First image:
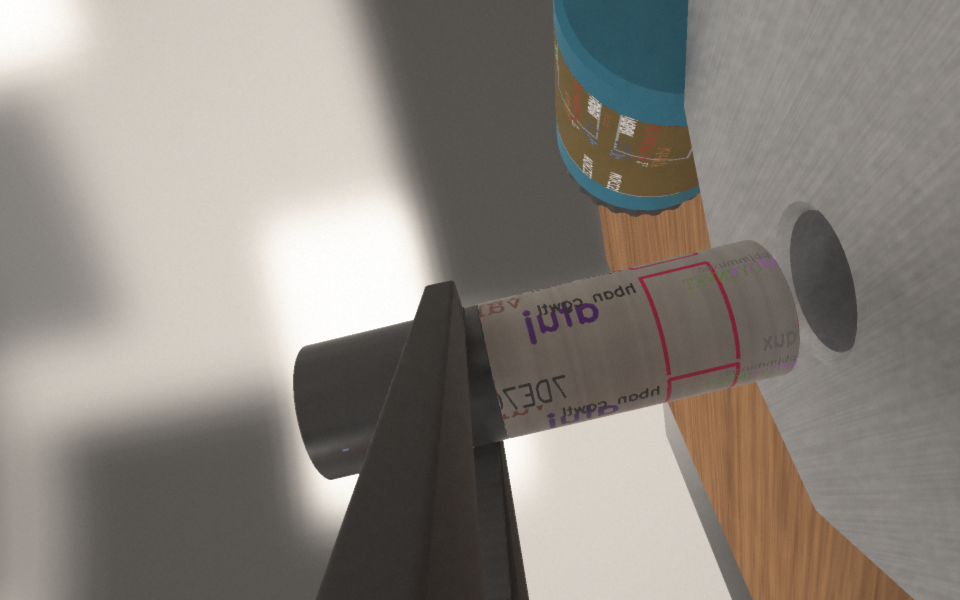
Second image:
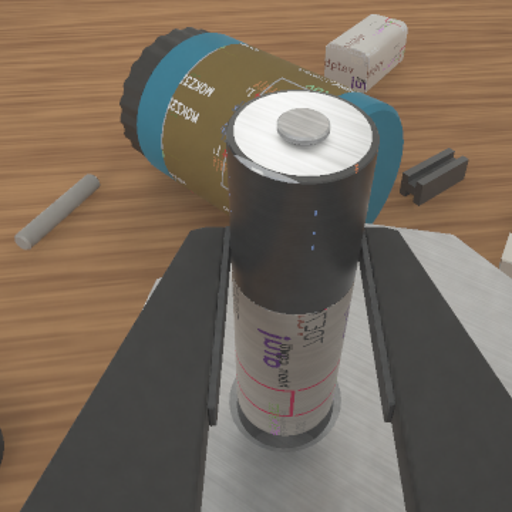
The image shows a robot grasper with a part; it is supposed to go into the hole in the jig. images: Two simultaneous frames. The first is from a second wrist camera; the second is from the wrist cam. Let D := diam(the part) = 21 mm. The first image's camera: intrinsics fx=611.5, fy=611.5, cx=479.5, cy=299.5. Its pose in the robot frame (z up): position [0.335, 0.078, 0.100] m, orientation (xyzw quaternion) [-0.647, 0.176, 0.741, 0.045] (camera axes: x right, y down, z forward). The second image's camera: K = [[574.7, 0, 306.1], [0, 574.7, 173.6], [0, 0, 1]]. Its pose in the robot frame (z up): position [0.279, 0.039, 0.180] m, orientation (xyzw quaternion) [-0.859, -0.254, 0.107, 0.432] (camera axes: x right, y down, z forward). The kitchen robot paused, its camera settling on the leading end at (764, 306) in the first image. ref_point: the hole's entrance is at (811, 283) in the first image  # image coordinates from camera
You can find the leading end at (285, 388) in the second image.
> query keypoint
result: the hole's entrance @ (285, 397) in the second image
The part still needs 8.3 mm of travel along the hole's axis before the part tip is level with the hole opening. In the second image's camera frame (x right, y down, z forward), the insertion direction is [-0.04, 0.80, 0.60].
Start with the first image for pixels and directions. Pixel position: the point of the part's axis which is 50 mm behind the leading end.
(443, 382)
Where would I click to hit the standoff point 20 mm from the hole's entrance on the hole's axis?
(680, 309)
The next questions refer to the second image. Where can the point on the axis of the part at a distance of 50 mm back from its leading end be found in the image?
(296, 230)
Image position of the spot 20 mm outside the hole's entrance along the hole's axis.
(286, 343)
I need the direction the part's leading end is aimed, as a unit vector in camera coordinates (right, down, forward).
[-0.06, 0.75, 0.66]
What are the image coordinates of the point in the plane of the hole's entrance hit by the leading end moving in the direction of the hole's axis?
(285, 409)
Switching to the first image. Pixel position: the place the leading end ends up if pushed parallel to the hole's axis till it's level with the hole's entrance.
(820, 295)
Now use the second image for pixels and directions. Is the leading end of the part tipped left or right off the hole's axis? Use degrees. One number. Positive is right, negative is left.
-1
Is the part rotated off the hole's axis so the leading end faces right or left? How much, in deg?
Left, 1°
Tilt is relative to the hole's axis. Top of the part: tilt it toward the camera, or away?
Away
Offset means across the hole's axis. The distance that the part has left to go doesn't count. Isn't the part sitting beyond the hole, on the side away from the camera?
No
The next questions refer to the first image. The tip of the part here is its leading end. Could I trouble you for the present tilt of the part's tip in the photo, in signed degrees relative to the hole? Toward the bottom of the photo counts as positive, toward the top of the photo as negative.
-2°
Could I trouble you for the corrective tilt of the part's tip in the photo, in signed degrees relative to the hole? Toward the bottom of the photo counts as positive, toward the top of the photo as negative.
+2°
